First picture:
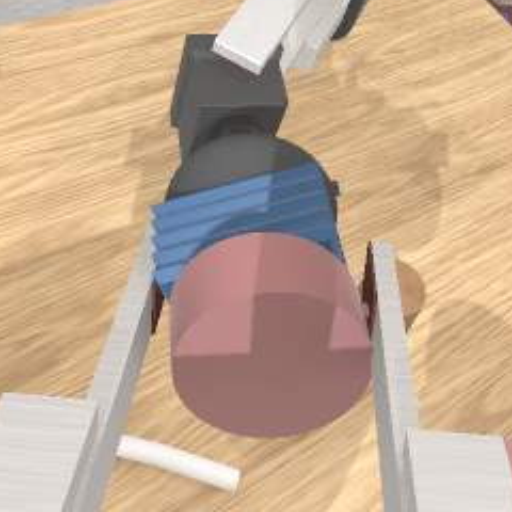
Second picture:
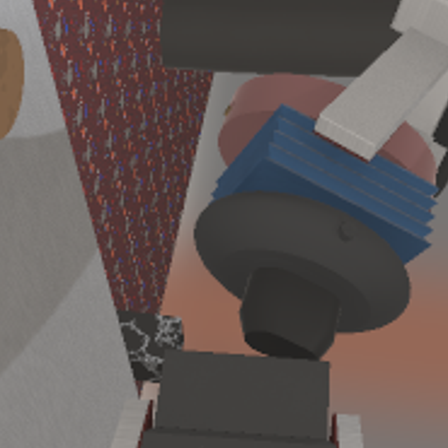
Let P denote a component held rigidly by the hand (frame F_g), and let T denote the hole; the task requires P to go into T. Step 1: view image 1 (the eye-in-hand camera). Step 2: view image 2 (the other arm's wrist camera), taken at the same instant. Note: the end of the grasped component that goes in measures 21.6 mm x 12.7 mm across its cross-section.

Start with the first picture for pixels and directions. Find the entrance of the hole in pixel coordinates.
(234, 140)

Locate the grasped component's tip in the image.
(242, 146)

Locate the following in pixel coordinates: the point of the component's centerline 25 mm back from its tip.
(254, 227)

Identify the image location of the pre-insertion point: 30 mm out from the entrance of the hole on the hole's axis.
(252, 245)

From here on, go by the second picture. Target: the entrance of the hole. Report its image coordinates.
(246, 376)

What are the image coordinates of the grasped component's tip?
(280, 349)

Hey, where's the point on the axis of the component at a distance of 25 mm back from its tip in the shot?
(305, 252)

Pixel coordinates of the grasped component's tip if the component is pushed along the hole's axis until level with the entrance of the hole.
(278, 378)

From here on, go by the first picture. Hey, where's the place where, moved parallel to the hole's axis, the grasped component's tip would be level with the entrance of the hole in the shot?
(238, 126)

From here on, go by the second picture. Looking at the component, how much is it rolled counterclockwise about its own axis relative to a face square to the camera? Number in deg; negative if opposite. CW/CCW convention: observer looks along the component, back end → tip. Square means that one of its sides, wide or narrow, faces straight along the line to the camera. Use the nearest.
21

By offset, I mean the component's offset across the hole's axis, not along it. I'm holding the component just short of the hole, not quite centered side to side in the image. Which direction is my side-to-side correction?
Leftward.

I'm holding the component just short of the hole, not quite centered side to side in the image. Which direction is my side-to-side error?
Rightward.

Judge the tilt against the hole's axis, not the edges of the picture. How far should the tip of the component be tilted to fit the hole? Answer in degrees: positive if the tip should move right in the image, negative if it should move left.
+10°

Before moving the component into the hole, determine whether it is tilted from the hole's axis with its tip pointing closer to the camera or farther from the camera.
Closer

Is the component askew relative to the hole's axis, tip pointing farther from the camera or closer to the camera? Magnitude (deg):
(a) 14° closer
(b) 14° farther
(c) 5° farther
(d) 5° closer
d

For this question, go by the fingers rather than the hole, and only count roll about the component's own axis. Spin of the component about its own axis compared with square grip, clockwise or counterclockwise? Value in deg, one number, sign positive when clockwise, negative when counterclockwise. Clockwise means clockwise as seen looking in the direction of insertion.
-15

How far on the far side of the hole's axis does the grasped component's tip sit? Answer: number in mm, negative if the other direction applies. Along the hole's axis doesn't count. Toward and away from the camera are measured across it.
0

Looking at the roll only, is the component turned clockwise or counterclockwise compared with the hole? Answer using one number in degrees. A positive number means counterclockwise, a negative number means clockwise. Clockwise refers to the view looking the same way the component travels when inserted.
24

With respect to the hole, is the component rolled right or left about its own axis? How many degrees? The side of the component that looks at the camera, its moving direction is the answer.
24° right

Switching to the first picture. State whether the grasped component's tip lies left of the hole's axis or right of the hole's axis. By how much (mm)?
2 mm right

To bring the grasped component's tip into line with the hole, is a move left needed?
Yes

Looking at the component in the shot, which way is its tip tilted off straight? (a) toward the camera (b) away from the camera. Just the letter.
b

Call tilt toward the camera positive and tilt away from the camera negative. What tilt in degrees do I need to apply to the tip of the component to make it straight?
+11°
